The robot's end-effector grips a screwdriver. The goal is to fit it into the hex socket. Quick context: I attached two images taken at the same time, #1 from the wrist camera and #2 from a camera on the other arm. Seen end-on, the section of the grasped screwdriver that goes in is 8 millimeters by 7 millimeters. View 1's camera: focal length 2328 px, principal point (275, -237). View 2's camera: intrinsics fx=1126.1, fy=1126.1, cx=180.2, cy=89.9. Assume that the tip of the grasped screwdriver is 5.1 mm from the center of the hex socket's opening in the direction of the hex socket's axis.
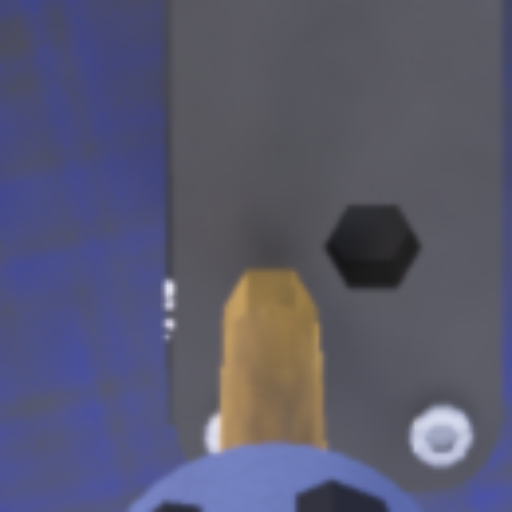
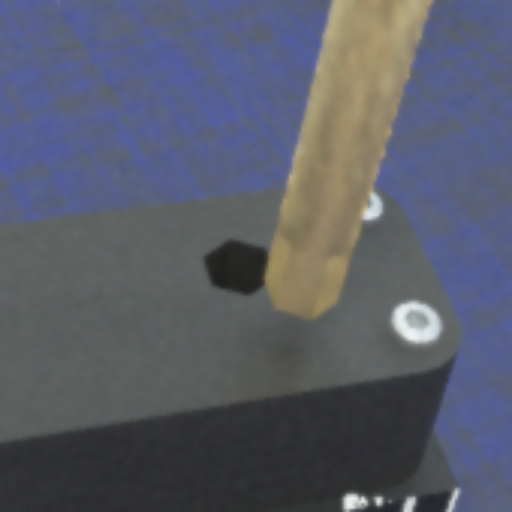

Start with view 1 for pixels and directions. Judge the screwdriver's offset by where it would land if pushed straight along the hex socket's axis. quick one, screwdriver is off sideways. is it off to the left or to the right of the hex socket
to the left

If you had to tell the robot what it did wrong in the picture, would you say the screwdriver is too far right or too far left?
I'd say it's too far left.

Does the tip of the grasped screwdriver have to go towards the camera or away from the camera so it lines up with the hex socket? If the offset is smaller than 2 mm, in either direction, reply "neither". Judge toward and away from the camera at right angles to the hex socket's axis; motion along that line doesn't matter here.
Towards

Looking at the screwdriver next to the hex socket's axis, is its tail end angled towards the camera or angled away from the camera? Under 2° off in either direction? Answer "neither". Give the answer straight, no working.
Away

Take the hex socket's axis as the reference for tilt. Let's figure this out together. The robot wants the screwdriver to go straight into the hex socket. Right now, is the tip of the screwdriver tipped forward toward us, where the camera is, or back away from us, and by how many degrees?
Forward toward us, 5 degrees.

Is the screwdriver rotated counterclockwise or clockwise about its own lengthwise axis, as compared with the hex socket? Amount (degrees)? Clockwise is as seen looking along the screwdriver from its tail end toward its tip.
0°
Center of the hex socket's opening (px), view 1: (372, 247)
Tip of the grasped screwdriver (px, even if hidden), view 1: (270, 307)
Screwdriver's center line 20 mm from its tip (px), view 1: (271, 402)
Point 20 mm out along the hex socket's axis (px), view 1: (384, 313)
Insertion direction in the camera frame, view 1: [0.00, -0.06, 1.00]
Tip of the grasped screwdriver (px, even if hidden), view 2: (299, 293)
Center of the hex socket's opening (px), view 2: (239, 266)
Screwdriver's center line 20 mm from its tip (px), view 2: (338, 154)
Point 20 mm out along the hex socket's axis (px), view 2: (254, 138)
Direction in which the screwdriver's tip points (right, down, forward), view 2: [-0.12, 0.78, 0.62]
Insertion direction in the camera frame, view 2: [-0.04, 0.77, 0.64]
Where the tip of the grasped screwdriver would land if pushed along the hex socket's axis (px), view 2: (294, 324)
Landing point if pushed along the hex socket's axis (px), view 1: (270, 290)

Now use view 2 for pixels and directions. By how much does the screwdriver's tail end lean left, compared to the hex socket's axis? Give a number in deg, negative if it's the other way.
-4

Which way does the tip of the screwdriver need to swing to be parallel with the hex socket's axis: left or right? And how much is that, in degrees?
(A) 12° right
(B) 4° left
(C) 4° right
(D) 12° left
C
